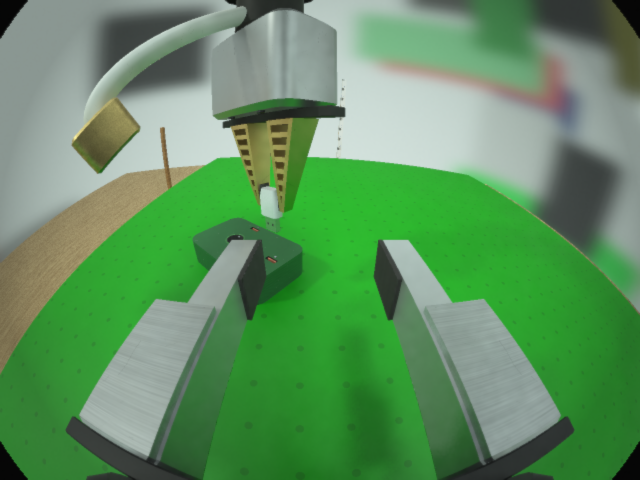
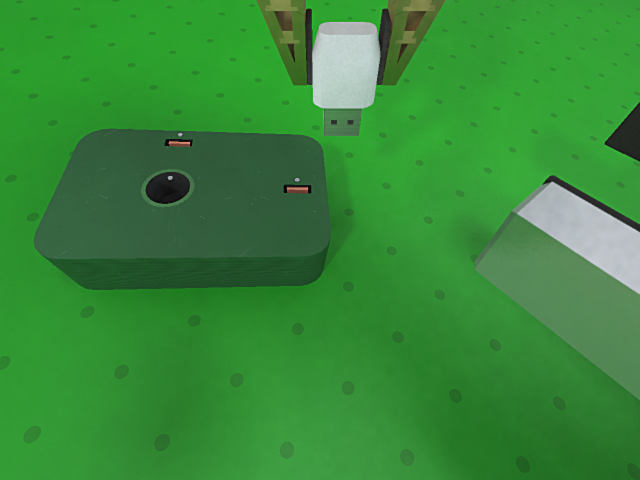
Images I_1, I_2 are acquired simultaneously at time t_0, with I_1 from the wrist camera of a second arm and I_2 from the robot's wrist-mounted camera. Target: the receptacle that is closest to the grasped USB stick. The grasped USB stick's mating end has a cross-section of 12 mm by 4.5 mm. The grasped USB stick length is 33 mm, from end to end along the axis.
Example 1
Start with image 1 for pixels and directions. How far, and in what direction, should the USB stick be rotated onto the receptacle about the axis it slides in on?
4 degrees counterclockwise
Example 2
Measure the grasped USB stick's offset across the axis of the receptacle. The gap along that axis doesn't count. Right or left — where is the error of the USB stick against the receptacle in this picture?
Right
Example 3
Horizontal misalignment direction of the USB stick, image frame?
right
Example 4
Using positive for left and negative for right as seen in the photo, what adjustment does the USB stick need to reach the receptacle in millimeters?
+3.3 mm
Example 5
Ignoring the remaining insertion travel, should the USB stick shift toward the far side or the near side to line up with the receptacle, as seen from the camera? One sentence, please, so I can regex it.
It should shift toward the far side.
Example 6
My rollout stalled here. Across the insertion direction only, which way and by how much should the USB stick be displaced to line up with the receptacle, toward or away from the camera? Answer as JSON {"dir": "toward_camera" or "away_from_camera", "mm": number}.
{"dir": "away_from_camera", "mm": 14.9}
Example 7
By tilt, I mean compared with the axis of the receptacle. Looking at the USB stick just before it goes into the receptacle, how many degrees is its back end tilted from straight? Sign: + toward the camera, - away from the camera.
-5°
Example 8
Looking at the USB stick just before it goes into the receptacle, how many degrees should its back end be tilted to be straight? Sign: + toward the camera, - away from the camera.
+5°
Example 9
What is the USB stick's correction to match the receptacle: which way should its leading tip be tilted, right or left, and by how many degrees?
Left, 2 degrees
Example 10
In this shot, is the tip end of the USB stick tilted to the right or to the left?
It's tilted to the right.
